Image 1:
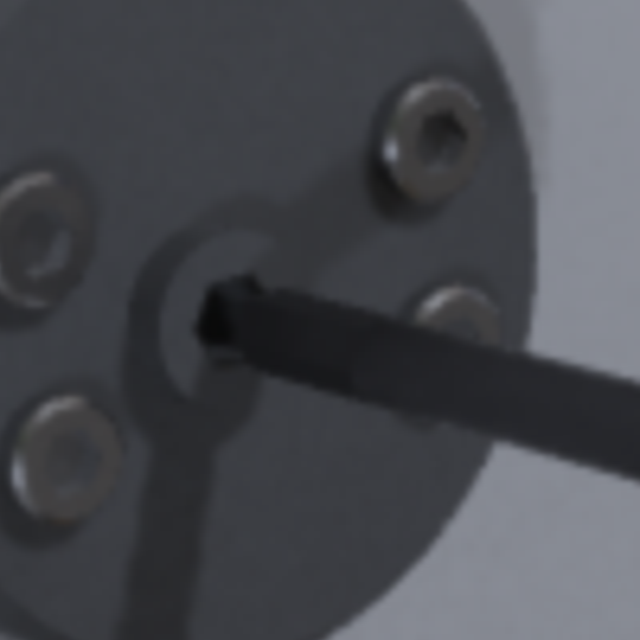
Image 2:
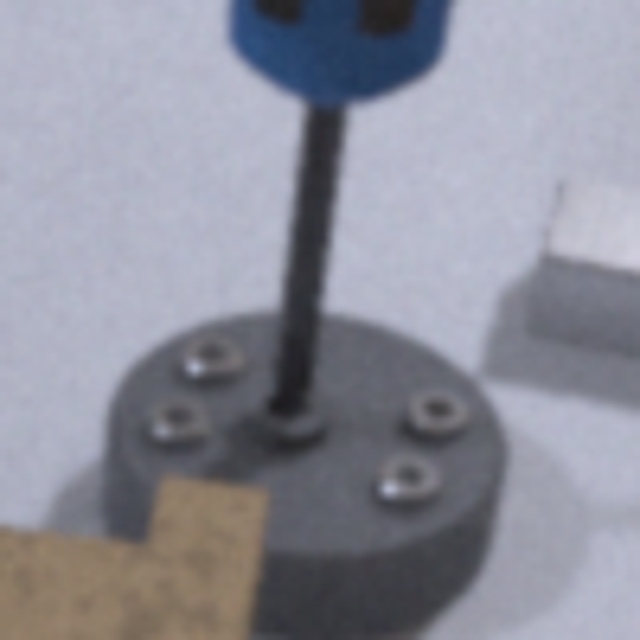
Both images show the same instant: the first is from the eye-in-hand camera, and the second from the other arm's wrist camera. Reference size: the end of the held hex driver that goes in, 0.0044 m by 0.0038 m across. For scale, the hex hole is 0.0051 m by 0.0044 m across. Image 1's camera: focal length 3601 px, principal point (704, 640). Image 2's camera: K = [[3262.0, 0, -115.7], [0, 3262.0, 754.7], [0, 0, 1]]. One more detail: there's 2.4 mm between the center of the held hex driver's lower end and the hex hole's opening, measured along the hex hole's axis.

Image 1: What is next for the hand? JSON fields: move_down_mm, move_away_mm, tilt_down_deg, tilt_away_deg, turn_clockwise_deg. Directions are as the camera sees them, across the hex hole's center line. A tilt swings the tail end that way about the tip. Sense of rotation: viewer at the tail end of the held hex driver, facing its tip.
{"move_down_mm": 0.1, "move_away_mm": -0.1, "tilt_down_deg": 0, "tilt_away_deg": 0, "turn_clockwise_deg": 0}
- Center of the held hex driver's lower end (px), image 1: (266, 328)
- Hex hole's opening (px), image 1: (235, 321)
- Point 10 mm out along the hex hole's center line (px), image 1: (355, 354)
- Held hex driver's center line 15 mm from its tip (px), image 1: (452, 380)
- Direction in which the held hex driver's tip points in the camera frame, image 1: [-0.67, -0.22, 0.71]
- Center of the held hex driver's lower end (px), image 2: (290, 387)
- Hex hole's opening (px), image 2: (287, 405)
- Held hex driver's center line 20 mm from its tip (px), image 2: (311, 229)
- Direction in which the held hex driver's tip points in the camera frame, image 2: [-0.01, 0.70, 0.72]
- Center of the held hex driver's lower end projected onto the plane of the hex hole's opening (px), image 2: (288, 405)
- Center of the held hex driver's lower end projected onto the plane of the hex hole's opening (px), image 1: (237, 321)
